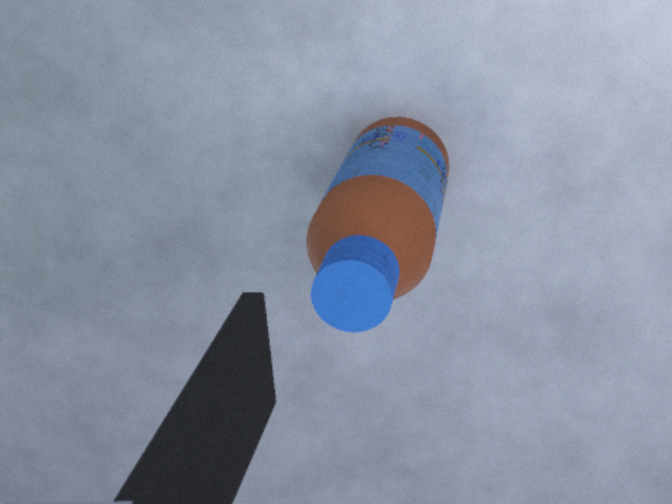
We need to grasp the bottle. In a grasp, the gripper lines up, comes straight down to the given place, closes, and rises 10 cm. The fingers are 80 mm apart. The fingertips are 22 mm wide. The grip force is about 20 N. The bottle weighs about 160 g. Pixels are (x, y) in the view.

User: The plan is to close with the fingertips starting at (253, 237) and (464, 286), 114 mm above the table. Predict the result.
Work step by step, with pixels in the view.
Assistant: Way in: clear.
The fingers overlap it by 26 mm from their tips.
Width at the pads: 30 mm
Once gripped, the pads press on it about 30° from head-on.
Weight: about 160 g
Center of mass: (383, 209), 0 mm horizontally from the middle of where it's gripped
The pads can hold that.
Answer: It's held firmly, and lifts cleanly.
